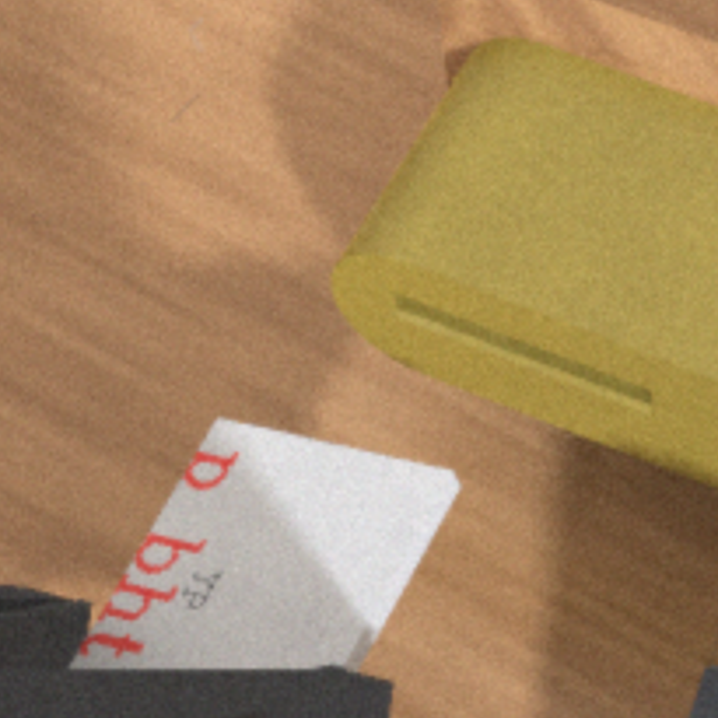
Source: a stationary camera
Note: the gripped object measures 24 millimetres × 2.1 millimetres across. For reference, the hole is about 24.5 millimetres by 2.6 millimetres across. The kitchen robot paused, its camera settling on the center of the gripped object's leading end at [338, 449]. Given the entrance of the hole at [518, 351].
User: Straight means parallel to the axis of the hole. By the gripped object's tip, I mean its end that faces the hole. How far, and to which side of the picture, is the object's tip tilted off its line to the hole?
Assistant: 1.7° to the left
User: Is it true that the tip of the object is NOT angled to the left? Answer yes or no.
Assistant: no
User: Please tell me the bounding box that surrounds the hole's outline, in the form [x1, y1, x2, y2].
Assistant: [391, 294, 647, 409]
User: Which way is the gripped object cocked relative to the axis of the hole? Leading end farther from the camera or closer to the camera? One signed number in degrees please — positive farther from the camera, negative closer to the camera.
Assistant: -2.2
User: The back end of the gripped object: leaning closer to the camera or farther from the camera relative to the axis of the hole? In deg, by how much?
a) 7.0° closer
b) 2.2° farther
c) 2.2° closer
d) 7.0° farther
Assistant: b
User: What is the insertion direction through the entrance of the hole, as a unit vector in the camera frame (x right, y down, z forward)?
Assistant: [0.44, -0.75, 0.50]
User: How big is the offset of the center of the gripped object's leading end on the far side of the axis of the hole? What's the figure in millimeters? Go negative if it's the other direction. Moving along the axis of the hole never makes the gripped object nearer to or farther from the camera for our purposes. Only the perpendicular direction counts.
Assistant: 3.7
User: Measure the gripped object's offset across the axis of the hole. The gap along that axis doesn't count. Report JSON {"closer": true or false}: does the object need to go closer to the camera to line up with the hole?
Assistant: {"closer": true}
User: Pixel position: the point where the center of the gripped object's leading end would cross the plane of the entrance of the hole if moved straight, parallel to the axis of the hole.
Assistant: [421, 317]
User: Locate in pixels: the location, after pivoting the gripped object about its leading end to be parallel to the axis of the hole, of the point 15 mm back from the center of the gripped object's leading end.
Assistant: [253, 586]
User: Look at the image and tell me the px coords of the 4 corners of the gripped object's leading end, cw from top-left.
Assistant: [218, 416], [453, 469], [461, 484], [227, 430]
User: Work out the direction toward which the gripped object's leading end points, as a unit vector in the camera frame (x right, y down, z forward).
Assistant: [0.42, -0.78, 0.47]
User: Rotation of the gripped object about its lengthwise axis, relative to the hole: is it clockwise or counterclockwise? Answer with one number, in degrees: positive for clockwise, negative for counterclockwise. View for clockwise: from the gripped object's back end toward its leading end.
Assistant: -15.1
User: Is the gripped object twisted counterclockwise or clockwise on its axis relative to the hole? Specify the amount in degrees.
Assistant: 15.1° counterclockwise
